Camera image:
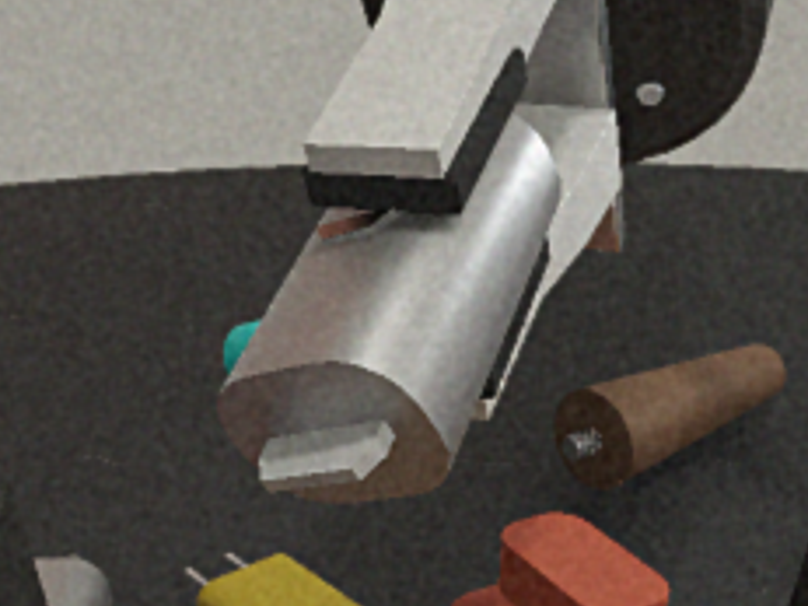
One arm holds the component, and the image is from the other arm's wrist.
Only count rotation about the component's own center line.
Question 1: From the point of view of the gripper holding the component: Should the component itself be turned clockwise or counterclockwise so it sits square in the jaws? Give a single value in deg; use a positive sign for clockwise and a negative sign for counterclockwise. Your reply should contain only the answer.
-21
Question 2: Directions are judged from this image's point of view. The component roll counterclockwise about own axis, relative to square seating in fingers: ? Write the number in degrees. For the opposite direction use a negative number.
21
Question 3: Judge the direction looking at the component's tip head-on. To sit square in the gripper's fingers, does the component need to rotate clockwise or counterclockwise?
Clockwise
